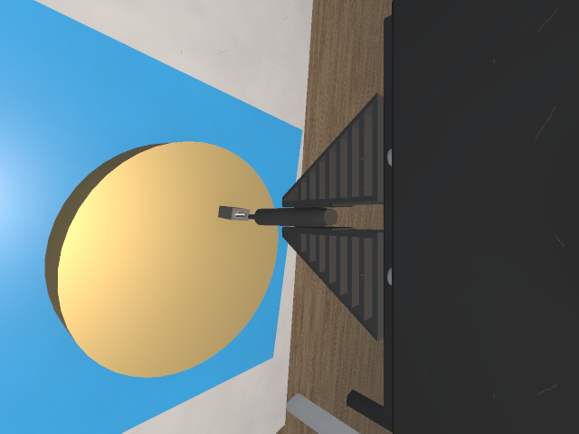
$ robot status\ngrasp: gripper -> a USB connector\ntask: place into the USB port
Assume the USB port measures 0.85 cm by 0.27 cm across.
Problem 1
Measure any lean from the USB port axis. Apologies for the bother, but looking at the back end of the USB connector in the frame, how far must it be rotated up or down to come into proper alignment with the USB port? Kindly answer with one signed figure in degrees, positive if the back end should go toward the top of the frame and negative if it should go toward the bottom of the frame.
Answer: -7°

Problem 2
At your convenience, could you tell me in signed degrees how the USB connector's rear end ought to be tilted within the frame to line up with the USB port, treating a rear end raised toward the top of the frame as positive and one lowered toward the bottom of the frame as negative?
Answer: -7°

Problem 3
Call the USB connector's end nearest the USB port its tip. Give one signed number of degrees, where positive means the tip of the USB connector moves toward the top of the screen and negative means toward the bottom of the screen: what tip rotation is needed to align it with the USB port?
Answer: 7

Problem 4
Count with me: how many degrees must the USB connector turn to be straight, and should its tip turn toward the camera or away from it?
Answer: 4 degrees, toward the camera.

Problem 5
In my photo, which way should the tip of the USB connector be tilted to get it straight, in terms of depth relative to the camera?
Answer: Toward the camera
